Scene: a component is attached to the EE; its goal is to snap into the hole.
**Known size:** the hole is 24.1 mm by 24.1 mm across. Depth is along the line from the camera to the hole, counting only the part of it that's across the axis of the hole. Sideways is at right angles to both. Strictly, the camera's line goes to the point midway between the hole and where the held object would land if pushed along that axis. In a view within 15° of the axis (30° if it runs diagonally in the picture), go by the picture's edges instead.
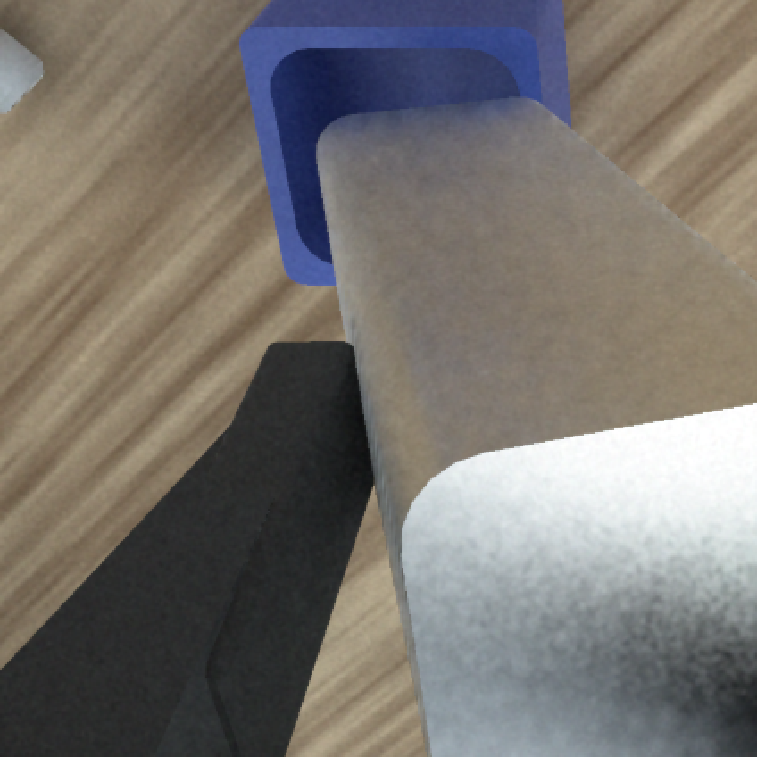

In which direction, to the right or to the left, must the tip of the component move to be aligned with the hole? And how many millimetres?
6.0 mm left

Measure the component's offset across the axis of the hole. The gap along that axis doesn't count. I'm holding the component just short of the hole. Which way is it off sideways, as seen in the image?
Right.

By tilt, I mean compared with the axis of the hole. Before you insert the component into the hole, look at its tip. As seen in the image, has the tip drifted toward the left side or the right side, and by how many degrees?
The left side, 10 degrees

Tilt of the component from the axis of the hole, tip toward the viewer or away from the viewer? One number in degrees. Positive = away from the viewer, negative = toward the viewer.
20

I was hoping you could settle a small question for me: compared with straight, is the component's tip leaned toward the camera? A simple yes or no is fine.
No

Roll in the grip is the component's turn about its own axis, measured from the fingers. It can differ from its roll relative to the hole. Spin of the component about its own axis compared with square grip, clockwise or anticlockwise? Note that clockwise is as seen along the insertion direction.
anticlockwise

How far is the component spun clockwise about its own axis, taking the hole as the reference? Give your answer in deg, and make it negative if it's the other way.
-1

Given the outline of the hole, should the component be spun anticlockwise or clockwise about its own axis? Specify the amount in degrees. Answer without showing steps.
1 degree clockwise

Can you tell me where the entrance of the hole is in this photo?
(405, 163)

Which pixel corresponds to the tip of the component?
(449, 222)

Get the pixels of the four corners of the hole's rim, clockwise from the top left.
(262, 47), (515, 48), (535, 267), (304, 267)

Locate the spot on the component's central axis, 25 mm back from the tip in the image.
(491, 297)

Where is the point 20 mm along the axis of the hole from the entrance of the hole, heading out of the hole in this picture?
(358, 261)

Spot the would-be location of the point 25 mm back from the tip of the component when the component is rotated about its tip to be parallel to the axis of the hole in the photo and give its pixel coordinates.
(393, 373)

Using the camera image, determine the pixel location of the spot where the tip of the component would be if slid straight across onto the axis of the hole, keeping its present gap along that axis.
(378, 219)

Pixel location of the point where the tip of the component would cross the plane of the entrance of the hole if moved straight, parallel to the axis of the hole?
(471, 165)
